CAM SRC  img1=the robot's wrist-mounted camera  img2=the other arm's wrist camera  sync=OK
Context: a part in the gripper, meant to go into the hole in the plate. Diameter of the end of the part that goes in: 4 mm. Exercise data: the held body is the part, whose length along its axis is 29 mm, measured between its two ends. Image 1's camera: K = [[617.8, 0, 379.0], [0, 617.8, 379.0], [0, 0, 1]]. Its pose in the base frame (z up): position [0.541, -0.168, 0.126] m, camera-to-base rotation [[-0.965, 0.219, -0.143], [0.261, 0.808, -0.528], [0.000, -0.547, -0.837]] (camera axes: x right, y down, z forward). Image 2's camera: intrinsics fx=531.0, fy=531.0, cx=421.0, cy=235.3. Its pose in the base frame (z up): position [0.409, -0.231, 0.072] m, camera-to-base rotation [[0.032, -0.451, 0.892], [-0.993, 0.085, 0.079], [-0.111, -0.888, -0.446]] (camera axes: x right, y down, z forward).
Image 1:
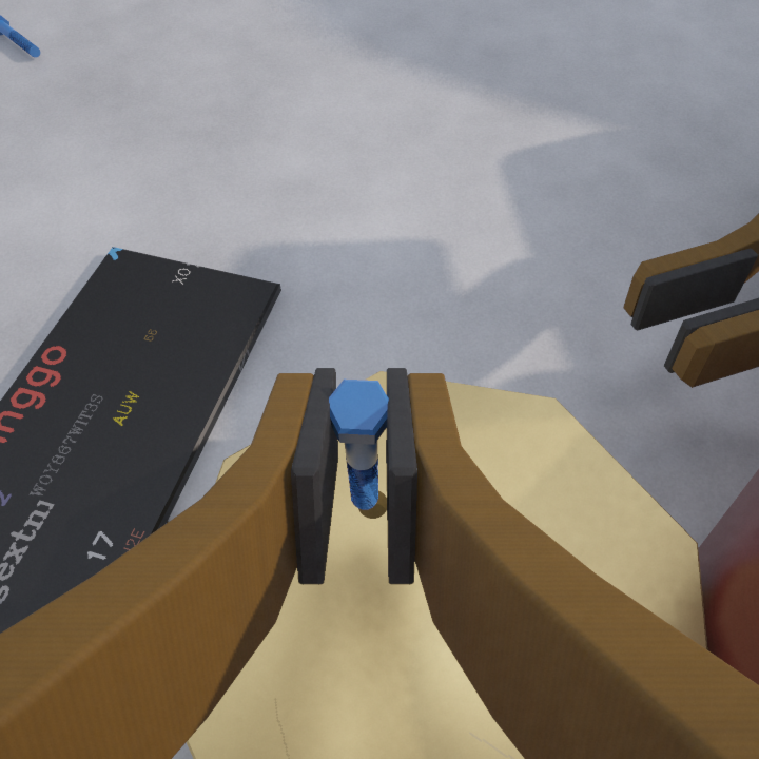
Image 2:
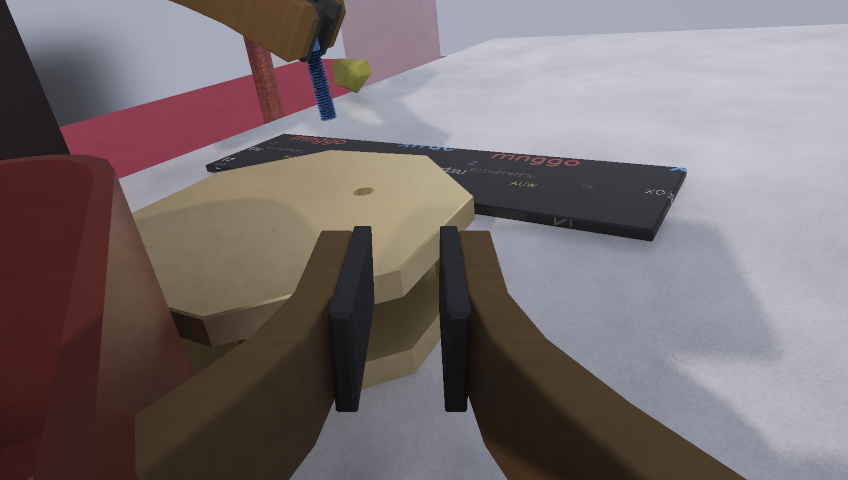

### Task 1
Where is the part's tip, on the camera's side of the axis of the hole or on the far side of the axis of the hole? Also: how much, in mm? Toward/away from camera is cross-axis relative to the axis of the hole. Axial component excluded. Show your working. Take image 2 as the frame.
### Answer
Image 2: bottom at (329, 118), hole at (363, 191)
Image 1: bottom at (364, 497), hole at (372, 504)
Let g be the gap along the axis, d the offset away from image 2's camera, and s the offset to the right in image 2
s ≈ -5.1 mm
In image 2 it looks 18.4 mm out along the axis: 0.93 g + 0.36 d + 0.01 s = 18.4
In image 1 it looks -1.1 mm across the axis (right is positive): -0.9 d - 0.43 s = -1.1
Solving: g = 18.4 mm, d = 3.7 mm
Answer: Far side, 3.7 mm
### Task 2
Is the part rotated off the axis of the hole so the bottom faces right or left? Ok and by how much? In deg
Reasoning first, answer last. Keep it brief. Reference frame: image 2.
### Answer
Bottom at (329, 118)
10 mm back along its center line: (318, 76)
If it were straight, that would be at (320, 75)
The difference has a component of 2.7 px left
At about 4.38 px/mm, that's 2.7 / 4.38 = 0.6 mm
Its rear end leans asin(0.6 / 10) = 3° that way, so its bottom points right
Answer: Right, 3°
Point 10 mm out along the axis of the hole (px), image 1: (372, 480)
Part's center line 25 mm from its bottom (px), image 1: (359, 421)
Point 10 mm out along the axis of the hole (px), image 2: (357, 152)
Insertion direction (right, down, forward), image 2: [0.11, 0.89, 0.45]
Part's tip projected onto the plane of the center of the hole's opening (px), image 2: (342, 189)
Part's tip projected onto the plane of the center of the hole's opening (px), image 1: (366, 539)
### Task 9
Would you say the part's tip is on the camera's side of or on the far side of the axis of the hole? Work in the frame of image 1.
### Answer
Camera's side
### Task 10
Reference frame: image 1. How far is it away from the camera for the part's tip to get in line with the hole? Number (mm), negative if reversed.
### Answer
+6.2
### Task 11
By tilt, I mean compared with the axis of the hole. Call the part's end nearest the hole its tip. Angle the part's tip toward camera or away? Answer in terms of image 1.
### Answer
toward
